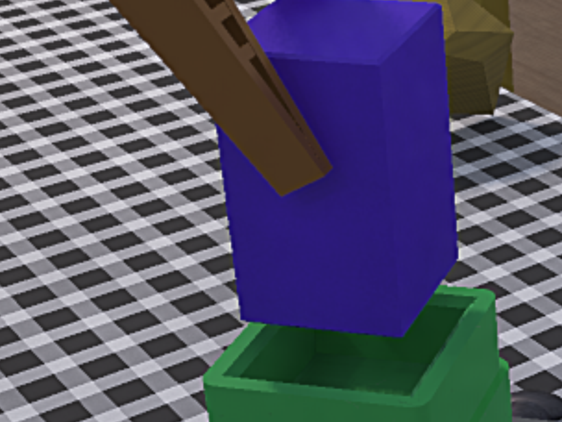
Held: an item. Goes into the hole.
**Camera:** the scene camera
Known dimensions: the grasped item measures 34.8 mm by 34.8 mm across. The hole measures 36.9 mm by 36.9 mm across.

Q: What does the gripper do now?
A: Shift the item 0.7 mm left and 4.7 mm closer to the camera. Then slide it straight in.

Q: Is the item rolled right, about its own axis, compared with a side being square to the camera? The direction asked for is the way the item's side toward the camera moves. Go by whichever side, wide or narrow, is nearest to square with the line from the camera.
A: no

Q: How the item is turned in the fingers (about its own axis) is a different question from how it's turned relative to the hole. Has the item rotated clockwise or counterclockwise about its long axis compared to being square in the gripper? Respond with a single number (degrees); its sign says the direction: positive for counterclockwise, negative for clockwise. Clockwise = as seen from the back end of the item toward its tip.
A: 0
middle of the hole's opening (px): (354, 334)
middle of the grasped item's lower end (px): (353, 291)
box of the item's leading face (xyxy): [246, 248, 454, 338]
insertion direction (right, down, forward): [0.01, 0.91, 0.42]

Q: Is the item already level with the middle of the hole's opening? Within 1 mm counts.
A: no
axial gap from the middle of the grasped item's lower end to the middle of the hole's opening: 7.9 mm
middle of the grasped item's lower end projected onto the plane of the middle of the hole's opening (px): (357, 323)
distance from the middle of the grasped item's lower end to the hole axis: 4.7 mm
